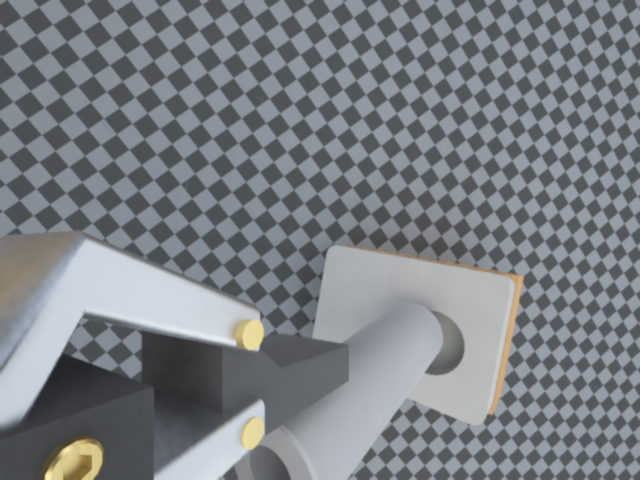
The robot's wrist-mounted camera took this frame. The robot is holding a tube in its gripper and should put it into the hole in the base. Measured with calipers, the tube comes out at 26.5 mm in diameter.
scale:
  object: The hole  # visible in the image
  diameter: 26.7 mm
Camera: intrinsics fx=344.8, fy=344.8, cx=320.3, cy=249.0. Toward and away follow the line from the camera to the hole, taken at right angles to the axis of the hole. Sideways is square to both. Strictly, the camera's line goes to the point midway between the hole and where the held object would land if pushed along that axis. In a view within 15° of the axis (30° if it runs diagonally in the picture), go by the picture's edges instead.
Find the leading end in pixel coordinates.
(410, 332)
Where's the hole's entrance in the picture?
(430, 342)
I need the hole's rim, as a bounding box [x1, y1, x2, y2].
[400, 310, 464, 375]
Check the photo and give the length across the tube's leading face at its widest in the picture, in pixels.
66
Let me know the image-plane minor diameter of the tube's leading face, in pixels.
54
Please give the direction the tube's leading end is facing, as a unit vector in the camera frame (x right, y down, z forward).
[0.56, -0.16, 0.81]
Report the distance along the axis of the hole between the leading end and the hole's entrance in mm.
3.8 mm
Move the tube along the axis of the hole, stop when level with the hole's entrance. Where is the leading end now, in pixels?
(413, 330)
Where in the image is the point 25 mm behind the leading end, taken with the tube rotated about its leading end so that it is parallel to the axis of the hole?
(387, 341)
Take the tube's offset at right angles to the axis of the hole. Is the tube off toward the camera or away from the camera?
away from the camera
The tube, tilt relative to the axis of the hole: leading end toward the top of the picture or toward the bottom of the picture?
Up
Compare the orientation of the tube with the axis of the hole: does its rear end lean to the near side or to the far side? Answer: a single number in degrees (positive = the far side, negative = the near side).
+8
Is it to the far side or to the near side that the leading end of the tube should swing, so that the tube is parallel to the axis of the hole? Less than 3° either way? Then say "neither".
Far side
